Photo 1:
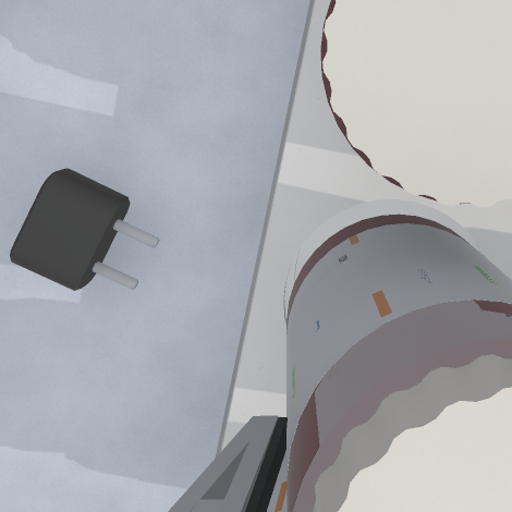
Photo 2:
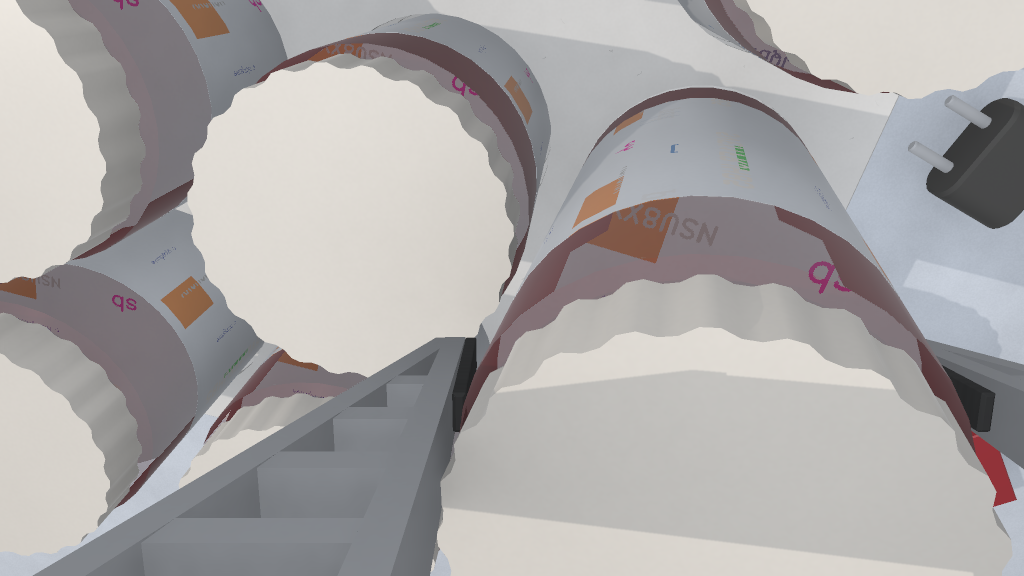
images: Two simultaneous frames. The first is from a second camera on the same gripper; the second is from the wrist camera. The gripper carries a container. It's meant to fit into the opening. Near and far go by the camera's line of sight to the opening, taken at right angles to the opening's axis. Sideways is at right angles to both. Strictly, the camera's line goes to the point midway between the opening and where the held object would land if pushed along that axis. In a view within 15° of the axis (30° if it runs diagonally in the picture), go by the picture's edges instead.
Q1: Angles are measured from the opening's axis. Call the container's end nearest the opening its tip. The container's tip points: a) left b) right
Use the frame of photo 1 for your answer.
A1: a
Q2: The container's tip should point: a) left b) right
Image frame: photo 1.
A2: b
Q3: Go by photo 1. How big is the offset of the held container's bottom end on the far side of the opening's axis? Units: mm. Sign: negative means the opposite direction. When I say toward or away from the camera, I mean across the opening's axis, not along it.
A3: 2
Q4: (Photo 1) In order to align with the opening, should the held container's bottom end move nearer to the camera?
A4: yes
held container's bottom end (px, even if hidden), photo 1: [393, 316]
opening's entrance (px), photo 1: [390, 303]
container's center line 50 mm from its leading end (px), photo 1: [423, 379]
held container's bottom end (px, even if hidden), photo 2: [692, 204]
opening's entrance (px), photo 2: [691, 203]
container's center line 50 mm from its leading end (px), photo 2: [693, 279]
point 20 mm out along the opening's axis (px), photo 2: [702, 228]
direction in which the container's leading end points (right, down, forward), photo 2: [0.22, -0.41, 0.89]
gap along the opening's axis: 6 mm
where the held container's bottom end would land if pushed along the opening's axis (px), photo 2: [689, 196]
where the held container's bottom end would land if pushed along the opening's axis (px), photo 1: [393, 309]
